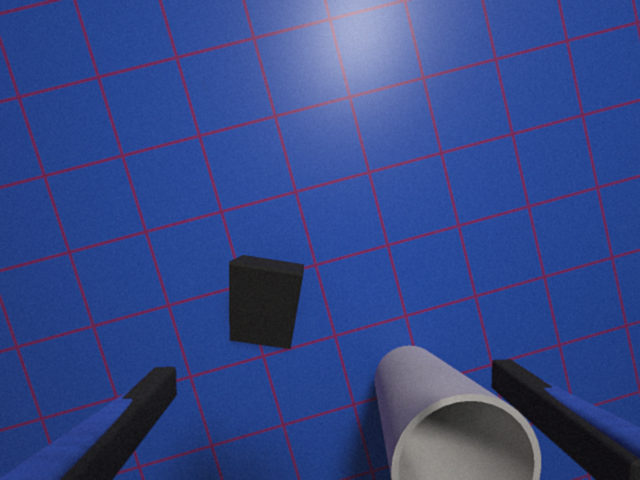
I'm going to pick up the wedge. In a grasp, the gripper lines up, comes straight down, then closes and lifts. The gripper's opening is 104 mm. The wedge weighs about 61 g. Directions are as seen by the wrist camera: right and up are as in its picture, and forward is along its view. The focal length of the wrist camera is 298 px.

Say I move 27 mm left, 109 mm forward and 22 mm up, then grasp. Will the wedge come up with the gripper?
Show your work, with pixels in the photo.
Open fingertips: (213, 274) and (363, 273)
Their height above the table: 19 mm
Way in: clear.
The fingers overlap it by 21 mm from their tips.
Width at the pads: 48 mm
Once gripped, the pads press on it about 10° from head-on.
Weight: about 61 g
Center of mass: (266, 293), 16 mm horizontally from the middle of where it's gripped
The pads can hold that.
Answer: Yes.
